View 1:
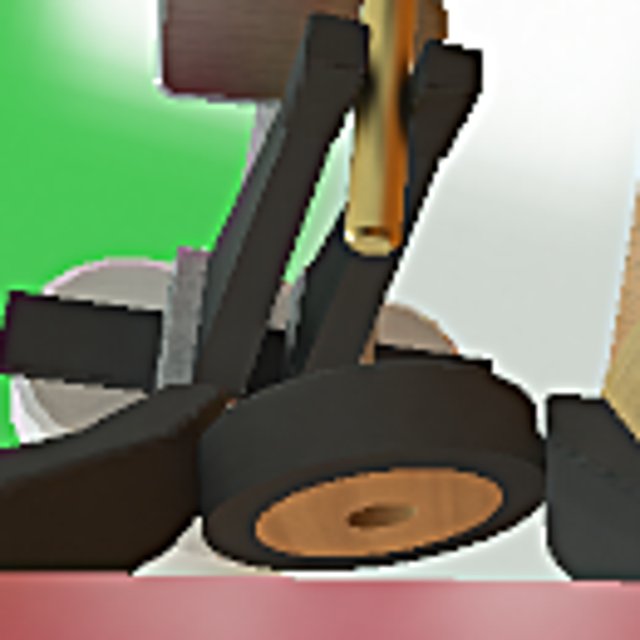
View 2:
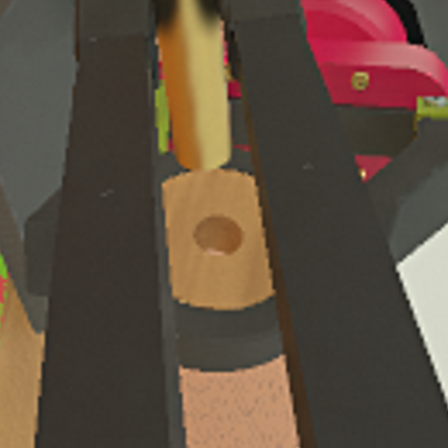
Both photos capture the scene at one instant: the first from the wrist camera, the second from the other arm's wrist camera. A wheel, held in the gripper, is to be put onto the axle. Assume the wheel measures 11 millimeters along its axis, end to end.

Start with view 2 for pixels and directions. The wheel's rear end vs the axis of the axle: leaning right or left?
Left
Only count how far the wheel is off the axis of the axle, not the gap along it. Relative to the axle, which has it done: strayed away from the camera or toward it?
away
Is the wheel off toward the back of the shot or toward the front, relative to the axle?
Toward the back
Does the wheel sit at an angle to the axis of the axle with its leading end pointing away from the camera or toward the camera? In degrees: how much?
7 deg toward
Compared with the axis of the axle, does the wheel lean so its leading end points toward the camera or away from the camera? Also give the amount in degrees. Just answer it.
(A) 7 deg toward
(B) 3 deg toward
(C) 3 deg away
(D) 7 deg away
A
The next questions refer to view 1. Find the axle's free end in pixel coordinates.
[372, 245]
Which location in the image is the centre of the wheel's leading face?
[371, 432]
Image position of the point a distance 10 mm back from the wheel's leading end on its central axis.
[380, 509]
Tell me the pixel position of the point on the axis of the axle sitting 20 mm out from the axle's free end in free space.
[362, 380]
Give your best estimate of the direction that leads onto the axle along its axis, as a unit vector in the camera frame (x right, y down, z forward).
[0.00, -0.92, 0.39]
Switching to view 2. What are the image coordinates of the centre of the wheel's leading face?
[218, 235]
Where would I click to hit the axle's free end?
[204, 155]
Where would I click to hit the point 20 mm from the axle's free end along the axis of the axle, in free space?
[215, 249]
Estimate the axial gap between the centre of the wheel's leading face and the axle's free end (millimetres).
31
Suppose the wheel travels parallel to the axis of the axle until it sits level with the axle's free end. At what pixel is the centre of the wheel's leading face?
[202, 96]
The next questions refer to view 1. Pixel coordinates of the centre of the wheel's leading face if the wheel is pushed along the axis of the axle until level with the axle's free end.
[386, 206]
